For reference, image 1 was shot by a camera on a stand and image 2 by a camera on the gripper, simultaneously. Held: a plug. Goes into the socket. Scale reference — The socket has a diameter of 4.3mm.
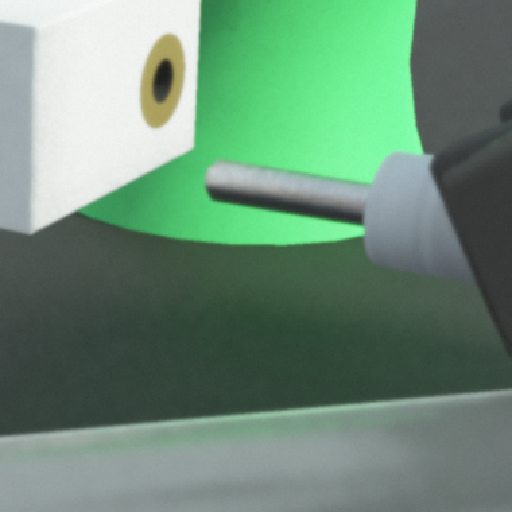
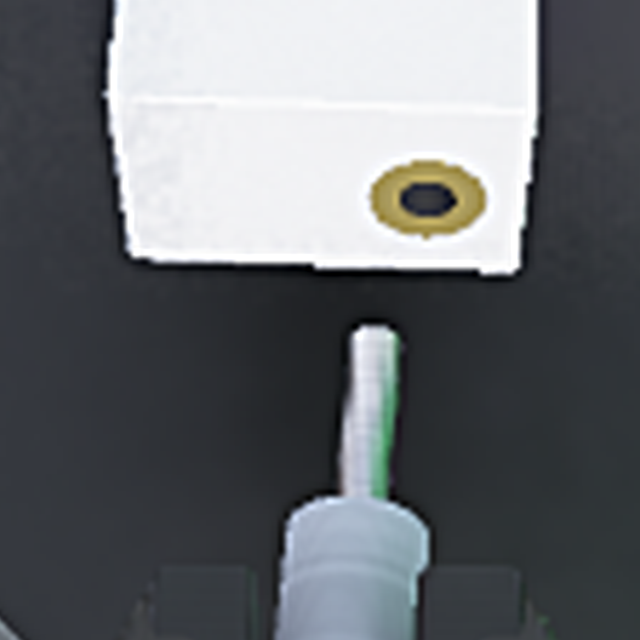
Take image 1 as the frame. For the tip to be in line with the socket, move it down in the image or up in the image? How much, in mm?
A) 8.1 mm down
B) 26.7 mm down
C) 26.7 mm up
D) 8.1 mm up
D
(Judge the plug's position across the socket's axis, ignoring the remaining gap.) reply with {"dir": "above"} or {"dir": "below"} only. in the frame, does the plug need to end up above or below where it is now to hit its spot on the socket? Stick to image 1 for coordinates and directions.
{"dir": "above"}
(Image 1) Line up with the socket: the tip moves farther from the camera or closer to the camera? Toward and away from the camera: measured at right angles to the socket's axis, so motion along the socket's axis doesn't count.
Farther
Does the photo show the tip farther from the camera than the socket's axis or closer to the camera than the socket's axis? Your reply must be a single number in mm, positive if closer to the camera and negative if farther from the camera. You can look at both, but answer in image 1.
1.0
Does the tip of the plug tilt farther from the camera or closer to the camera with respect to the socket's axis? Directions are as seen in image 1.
Farther
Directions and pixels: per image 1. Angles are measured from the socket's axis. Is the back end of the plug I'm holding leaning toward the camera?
Yes.
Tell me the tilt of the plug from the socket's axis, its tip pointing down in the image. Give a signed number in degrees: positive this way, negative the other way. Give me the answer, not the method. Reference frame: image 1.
1
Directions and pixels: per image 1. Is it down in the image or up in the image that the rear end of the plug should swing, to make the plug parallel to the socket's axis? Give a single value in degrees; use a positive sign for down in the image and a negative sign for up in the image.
1
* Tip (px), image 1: (212, 179)
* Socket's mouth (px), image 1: (162, 81)
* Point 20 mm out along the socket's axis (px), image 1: (358, 115)
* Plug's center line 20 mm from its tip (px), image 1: (410, 212)
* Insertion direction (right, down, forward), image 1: [-0.86, -0.21, 0.46]
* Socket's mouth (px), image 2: (427, 199)
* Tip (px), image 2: (376, 337)
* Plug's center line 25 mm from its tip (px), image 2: (350, 618)
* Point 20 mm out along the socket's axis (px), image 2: (421, 425)
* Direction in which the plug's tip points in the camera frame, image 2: [0.08, -0.89, 0.45]
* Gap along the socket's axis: 7.4 mm
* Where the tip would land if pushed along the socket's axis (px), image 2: (379, 259)
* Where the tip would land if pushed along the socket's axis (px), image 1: (142, 165)
